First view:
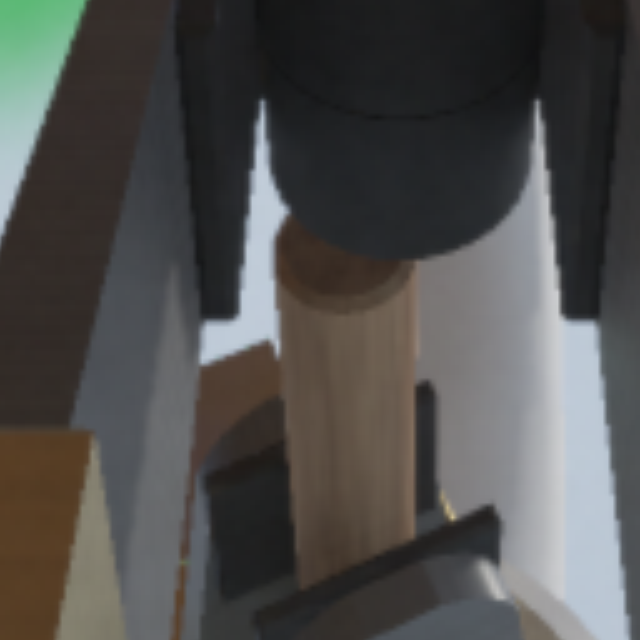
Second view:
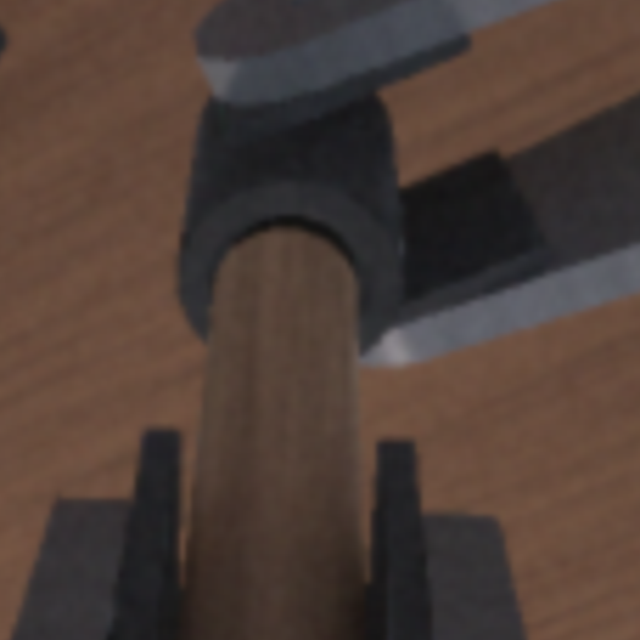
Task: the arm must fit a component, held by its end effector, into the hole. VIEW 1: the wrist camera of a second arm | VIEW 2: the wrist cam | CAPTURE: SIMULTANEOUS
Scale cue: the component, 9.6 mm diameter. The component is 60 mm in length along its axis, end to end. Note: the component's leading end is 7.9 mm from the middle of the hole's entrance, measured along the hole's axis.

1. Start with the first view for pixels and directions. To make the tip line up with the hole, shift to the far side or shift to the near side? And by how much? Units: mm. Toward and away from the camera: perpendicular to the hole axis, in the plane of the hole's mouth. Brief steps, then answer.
The first view: tip at (344, 242), hole at (399, 150)
The second view: tip at (285, 288), hole at (290, 282)
Let g be the gap along the axis, d the offset away from the first view's camera, and s the offset to the right in the first view
s ≈ -3.7 mm
In the first view it looks 5.9 mm out along the axis: 0.61 g - 0.79 d - 0.02 s = 5.9
In the second view it looks 0.4 mm out along the axis: 0.48 g + 0.34 d + 0.81 s = 0.4
Solving: g = 8.0 mm, d = -1.2 mm
So: far side, 1.2 mm
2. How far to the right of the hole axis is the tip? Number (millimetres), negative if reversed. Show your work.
Tip at (344, 242), hole at (399, 150)
Gap along the axis ≈ 7.9 mm
Pushed straight in, it lands at (341, 166)
Its miss has a component of 58.6 px left
Scale that way ≈ 15.84 px/mm
Offset = 58.6 / 15.84 = 3.7 mm
So: -3.7
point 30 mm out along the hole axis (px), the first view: (399, 403)
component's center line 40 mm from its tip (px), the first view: (354, 537)
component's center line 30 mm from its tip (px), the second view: (274, 557)
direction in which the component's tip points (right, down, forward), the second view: [0.03, -0.53, 0.85]
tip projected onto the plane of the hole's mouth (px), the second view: (287, 234)
